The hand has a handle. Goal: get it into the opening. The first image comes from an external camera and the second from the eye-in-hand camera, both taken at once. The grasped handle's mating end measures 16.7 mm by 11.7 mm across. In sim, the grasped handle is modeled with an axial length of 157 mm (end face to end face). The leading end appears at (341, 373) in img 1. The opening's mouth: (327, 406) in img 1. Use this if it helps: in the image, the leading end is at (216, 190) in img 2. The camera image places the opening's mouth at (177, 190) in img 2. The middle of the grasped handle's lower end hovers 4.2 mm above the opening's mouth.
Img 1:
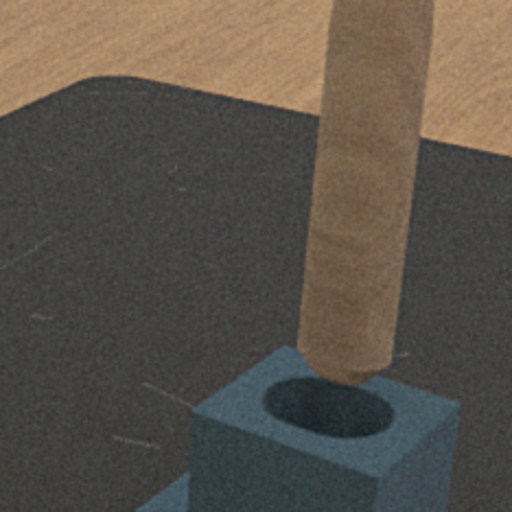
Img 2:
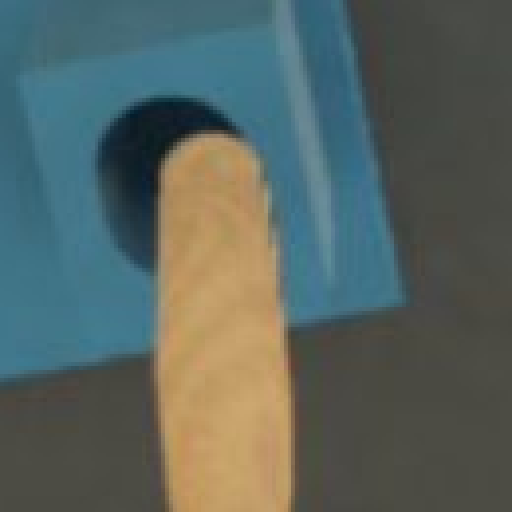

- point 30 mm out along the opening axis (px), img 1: (342, 245)
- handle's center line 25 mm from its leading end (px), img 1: (357, 237)
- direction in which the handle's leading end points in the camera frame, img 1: [-0.07, 0.89, 0.45]
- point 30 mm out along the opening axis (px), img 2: (162, 287)
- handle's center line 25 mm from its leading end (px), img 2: (219, 267)
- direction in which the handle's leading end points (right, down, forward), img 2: [-0.01, -0.38, 0.93]
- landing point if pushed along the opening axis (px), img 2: (217, 178)
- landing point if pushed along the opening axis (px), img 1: (339, 394)

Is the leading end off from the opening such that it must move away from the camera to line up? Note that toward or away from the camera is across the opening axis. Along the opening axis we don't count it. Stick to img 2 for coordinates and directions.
yes

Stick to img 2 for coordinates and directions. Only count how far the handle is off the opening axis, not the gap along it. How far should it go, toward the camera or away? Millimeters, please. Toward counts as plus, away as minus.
-2.1 mm

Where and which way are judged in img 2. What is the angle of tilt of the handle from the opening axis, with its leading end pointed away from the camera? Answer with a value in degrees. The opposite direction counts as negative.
1

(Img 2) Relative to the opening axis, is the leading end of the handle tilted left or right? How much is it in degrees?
left, 3°

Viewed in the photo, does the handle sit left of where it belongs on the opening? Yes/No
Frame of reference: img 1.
No

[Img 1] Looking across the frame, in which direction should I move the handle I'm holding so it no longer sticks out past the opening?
To the left.
